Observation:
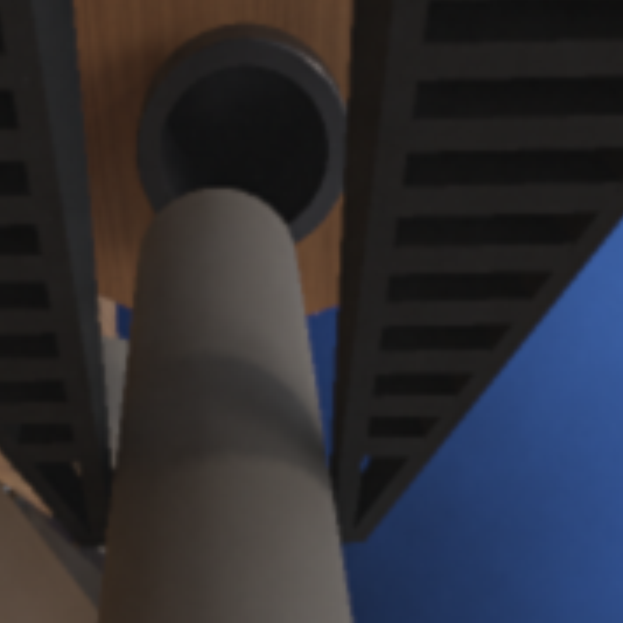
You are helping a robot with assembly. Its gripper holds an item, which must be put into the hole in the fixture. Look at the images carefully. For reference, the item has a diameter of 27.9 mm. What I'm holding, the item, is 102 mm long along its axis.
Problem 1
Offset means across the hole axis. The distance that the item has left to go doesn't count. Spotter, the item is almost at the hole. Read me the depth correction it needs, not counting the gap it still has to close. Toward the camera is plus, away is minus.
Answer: +12 mm

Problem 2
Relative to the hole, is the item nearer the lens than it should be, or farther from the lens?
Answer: Farther

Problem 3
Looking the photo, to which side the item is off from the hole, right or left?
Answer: Left

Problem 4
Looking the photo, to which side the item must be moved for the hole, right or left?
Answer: Right
